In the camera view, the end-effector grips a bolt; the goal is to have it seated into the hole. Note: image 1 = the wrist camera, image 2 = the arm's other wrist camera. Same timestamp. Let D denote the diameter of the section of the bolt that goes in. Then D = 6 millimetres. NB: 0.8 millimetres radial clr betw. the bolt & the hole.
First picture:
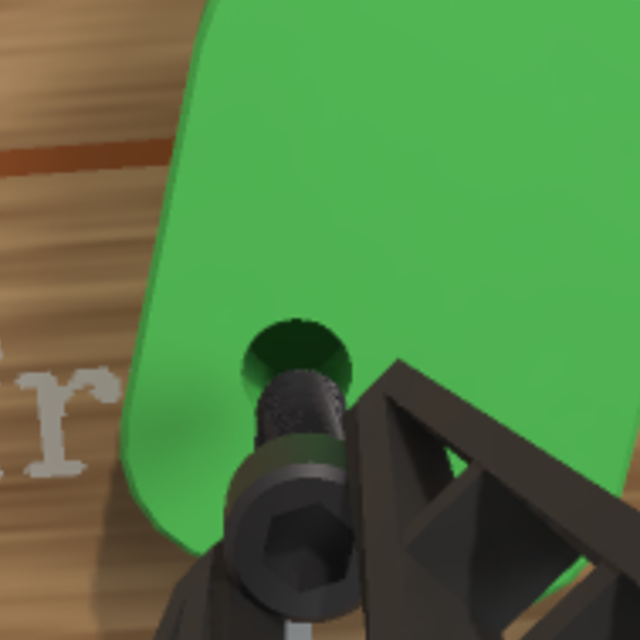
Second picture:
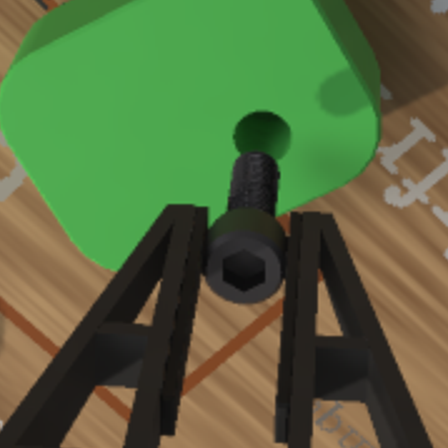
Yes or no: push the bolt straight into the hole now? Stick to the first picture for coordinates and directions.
Yes. It's lined up and straight, so push it straight in.
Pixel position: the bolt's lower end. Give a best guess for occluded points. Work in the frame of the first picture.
(301,411)
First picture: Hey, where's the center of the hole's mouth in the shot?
(296,372)
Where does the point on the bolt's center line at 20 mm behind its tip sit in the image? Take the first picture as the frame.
(307,520)
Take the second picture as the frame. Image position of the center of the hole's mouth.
(262,137)
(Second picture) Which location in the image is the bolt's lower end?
(256,171)
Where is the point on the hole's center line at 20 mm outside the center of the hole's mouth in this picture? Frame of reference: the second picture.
(253,211)
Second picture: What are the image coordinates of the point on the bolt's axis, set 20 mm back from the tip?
(246,251)
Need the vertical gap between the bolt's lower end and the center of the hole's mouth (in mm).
9.6 mm
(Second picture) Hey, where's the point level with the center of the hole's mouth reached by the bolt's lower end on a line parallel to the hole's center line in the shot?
(260,137)
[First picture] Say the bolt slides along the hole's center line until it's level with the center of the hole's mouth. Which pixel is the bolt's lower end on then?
(299,370)
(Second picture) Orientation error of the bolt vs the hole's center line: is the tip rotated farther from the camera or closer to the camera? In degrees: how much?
Farther, 0.4°
